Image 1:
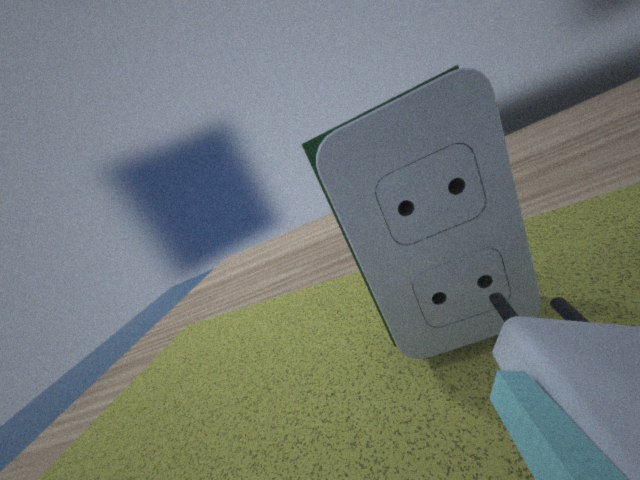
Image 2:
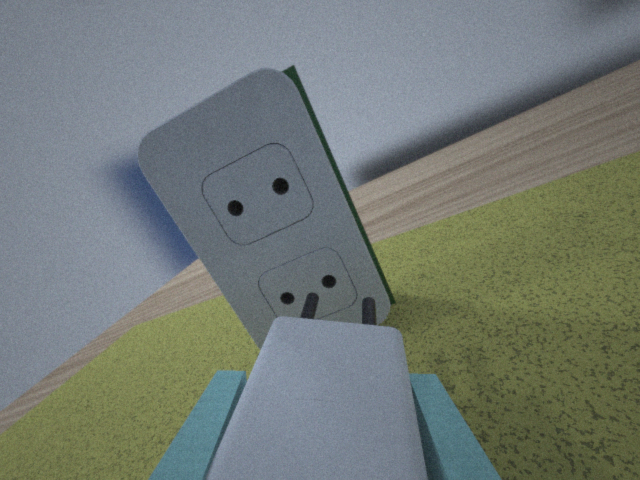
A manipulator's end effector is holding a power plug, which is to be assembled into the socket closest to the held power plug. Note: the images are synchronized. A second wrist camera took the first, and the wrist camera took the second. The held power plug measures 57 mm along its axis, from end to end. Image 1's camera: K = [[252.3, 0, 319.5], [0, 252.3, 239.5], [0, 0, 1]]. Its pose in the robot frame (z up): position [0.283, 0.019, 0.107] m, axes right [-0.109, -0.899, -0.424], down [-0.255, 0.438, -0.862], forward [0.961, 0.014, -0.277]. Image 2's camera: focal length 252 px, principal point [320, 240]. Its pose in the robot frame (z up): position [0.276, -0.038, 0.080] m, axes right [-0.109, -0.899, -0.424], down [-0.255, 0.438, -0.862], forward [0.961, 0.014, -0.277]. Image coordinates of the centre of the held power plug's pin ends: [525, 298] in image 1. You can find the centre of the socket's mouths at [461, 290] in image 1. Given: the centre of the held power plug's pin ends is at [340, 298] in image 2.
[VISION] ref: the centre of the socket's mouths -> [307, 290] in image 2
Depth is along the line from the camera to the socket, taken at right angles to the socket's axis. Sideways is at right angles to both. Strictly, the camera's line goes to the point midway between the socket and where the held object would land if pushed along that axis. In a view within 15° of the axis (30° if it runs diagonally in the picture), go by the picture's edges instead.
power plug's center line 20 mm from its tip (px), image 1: [567, 346]
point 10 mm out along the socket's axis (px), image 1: [475, 303]
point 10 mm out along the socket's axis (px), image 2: [306, 303]
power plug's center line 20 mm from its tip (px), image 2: [334, 346]
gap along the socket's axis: 16.1 mm
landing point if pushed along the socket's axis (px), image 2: [338, 277]
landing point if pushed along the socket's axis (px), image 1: [495, 277]

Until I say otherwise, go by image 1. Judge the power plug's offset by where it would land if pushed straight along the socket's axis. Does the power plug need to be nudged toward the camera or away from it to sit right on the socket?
Toward it

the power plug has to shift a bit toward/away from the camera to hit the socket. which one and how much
toward, 6.0 mm

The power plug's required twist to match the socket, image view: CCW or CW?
CCW

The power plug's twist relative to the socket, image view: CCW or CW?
CW

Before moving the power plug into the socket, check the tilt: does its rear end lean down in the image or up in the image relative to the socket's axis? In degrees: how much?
11° down

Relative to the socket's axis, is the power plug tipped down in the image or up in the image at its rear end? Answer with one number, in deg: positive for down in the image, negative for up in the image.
+11

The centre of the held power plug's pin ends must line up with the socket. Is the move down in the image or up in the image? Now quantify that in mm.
12.3 mm down

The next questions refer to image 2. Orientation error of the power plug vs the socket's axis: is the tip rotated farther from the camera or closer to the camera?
closer

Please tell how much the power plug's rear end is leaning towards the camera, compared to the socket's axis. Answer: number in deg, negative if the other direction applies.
-8

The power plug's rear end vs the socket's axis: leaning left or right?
left

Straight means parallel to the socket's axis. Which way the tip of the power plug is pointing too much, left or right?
It points too much to the right.
